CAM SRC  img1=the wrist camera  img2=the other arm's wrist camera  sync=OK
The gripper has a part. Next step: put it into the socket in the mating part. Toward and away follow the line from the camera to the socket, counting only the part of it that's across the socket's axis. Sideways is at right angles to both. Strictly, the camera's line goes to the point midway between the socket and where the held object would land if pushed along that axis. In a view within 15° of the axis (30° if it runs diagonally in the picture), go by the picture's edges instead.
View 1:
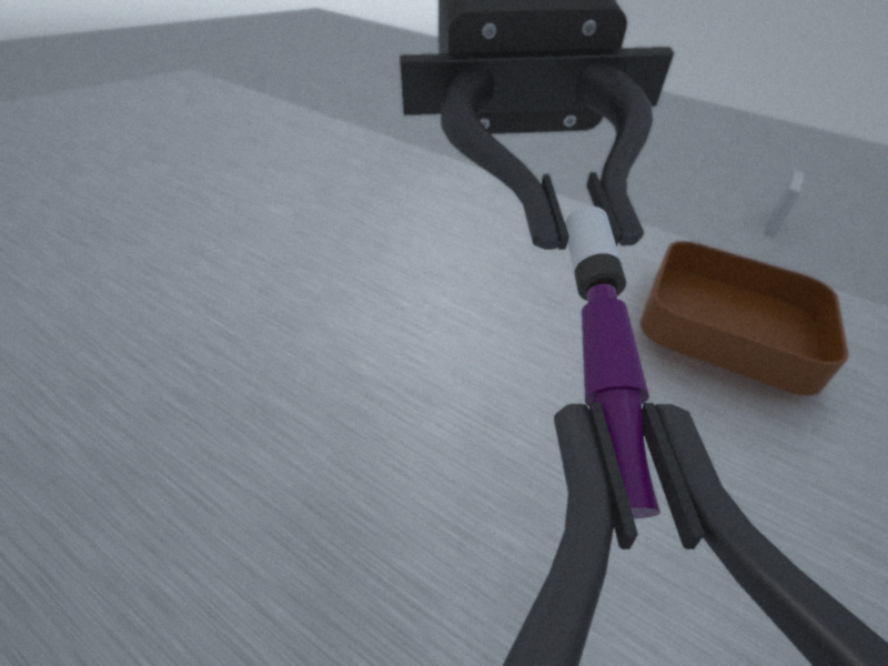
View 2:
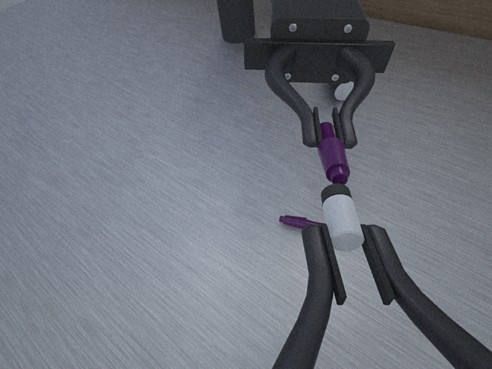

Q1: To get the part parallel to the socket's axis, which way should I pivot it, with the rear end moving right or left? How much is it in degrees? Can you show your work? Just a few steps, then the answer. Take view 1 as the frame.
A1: Leading end at (601, 292)
30 mm back along its center line: (618, 415)
If it were straight, that would be at (629, 408)
The difference has a component of 12.8 px left
At about 5.36 px/mm, that's 12.8 / 5.36 = 2.4 mm
Its rear end leans asin(2.4 / 30) = 5° that way, so its leading end points right
Answer: 5 degrees right

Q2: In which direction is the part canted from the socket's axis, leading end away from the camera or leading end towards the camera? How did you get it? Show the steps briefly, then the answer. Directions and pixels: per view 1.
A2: Leading end at (601, 292)
30 mm back along its center line: (618, 415)
If it were straight, that would be at (629, 408)
The difference has a component of 6.7 px away from the camera
At about 2.4 px/mm, that's 6.7 / 2.4 = 2.8 mm
Its rear end leans asin(2.8 / 30) = 5° that way, so its leading end points towards the camera
Answer: towards

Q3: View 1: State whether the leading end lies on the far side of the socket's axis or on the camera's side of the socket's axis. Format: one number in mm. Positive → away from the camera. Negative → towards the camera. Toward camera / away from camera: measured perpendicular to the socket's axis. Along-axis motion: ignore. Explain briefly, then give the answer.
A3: View 1: leading end at (601, 292), socket at (602, 288)
View 2: leading end at (339, 180), socket at (335, 193)
Let g be the gap along the axis, d the offset away from view 1's camera, and s the offset to the right in view 1
s ≈ -0.4 mm
In view 1 it looks 0.8 mm out along the axis: 0.76 g + 0.65 d = 0.8
In view 2 it looks 4.8 mm out along the axis: 0.71 g - 0.51 d + 0.49 s = 4.8
Solving: g = 4.3 mm, d = -3.8 mm
Answer: -3.8

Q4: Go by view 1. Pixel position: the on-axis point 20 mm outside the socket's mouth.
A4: (619, 357)

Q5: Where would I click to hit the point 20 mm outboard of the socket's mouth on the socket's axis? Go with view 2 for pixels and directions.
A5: (327, 162)

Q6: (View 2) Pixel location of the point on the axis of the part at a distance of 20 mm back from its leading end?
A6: (332, 155)

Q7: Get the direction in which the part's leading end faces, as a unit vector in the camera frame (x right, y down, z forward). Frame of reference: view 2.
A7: [-0.10, 0.57, -0.81]

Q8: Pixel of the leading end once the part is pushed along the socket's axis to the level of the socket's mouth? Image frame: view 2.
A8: (341, 187)

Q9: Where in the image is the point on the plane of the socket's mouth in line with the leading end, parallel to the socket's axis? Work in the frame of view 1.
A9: (597, 278)

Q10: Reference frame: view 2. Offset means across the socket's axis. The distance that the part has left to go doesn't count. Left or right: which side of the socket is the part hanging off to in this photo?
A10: right

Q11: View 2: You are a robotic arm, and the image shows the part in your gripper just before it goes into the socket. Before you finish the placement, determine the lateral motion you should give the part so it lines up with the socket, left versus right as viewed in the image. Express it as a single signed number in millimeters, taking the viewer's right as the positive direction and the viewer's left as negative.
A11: -3.0 mm
